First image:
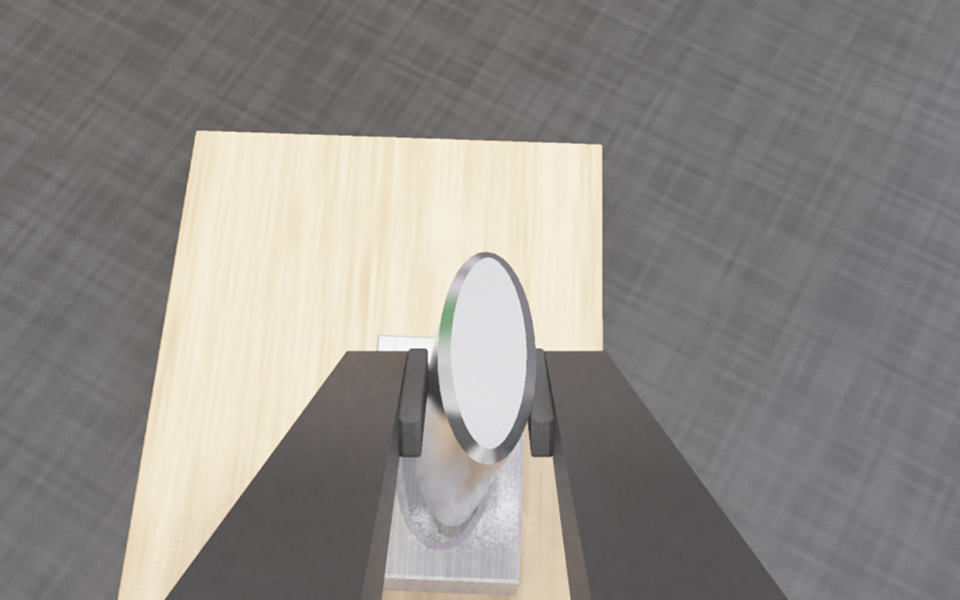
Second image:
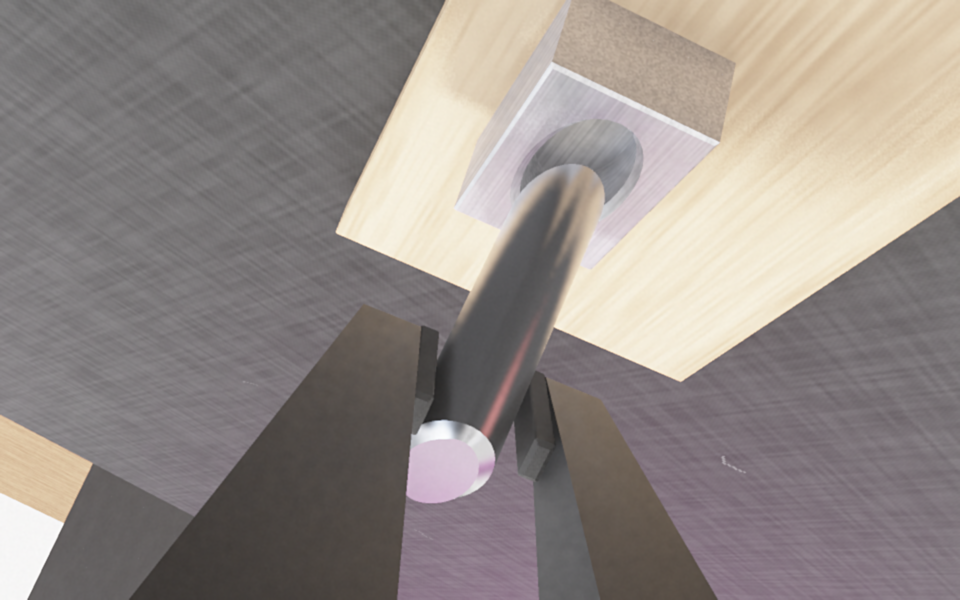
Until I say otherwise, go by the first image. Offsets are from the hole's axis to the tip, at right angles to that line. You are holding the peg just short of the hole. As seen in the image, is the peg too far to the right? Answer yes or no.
Yes
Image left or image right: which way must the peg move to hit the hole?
Image left
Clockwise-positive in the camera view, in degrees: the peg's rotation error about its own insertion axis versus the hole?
-2°
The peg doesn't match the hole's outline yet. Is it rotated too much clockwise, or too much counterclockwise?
It's rotated too much counterclockwise.
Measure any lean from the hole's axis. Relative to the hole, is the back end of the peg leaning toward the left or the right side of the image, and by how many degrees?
Toward the right side, 7 degrees
